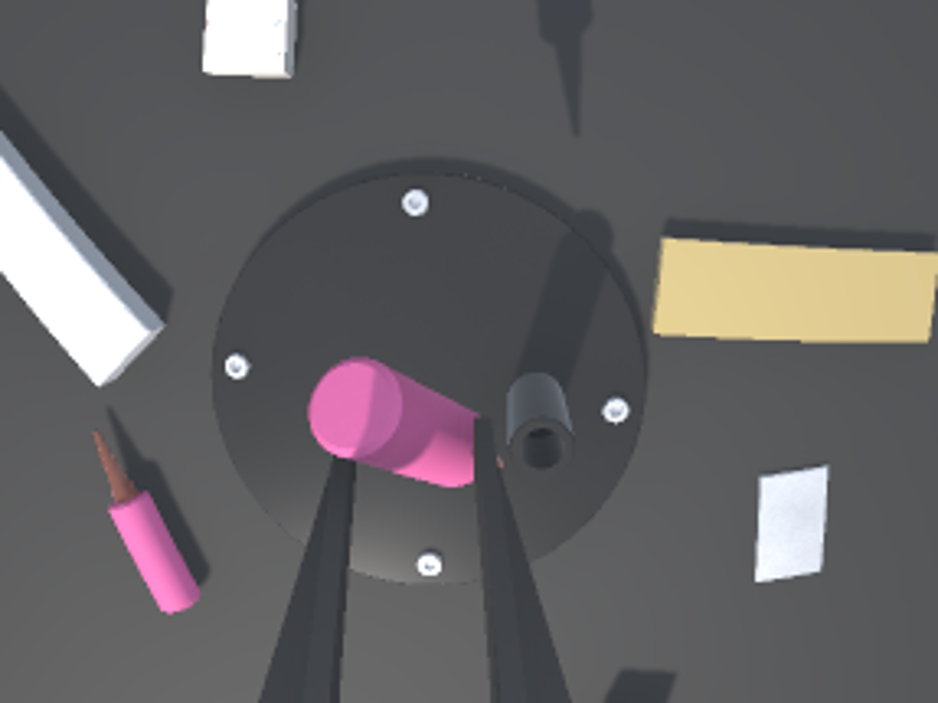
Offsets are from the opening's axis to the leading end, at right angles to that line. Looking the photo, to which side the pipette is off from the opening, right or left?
Left
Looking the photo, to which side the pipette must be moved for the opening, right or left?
Right
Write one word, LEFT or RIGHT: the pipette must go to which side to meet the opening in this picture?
RIGHT
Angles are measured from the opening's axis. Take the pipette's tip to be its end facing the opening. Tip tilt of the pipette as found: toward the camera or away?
As found, the tip is tilted 28° away from the camera.
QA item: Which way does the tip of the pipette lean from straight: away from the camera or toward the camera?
The tip leans 28° away from the camera.
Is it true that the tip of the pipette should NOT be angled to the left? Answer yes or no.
no
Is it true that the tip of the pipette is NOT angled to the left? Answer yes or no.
yes
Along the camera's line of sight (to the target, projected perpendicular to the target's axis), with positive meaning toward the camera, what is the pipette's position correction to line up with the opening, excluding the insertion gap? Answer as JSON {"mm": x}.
{"mm": -5.3}
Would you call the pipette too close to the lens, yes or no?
Yes
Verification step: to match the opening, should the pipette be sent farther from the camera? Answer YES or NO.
YES
